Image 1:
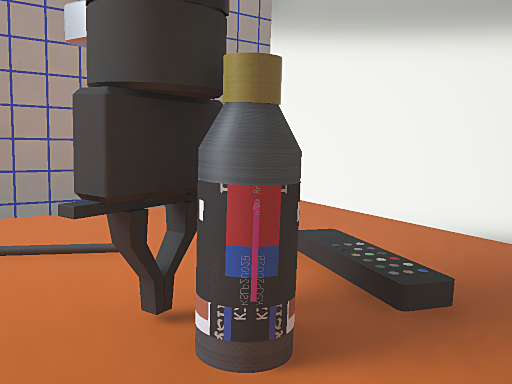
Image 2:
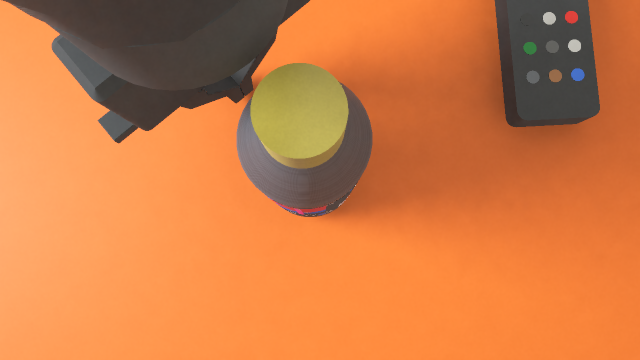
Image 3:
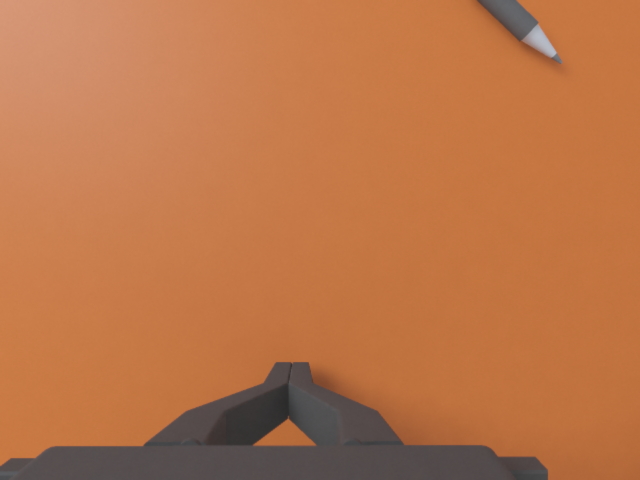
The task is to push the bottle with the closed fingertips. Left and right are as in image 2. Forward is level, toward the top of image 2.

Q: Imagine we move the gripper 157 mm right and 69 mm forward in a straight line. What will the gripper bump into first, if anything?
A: The remote
